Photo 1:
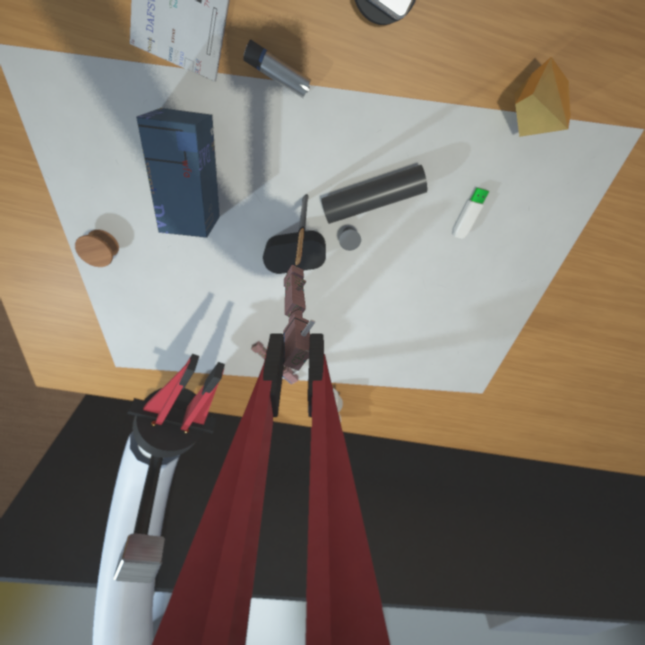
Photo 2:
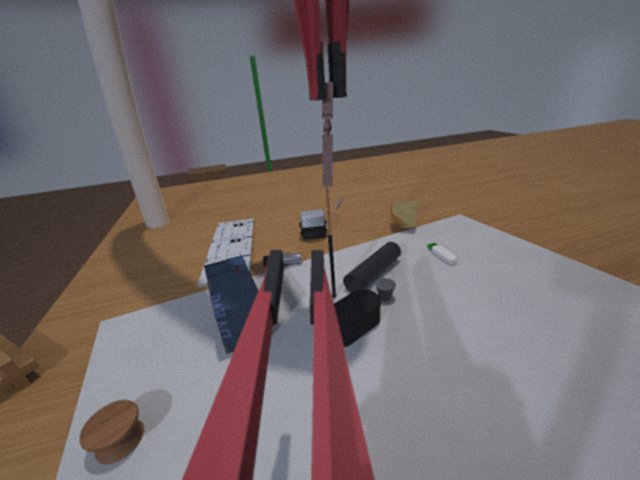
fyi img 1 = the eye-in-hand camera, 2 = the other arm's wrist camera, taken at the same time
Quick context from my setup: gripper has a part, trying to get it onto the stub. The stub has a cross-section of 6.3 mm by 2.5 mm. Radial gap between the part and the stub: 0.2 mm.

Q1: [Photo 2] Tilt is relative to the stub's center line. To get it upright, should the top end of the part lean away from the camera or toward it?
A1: toward

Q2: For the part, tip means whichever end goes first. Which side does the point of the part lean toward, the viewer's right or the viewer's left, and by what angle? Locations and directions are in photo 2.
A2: The viewer's left, 4°

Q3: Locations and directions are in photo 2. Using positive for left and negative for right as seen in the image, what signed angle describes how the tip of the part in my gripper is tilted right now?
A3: 4°

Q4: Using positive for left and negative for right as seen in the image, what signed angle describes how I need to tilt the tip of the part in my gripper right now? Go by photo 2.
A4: -4°

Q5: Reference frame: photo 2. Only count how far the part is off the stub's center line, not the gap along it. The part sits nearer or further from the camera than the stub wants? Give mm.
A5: Nearer, 8 mm.
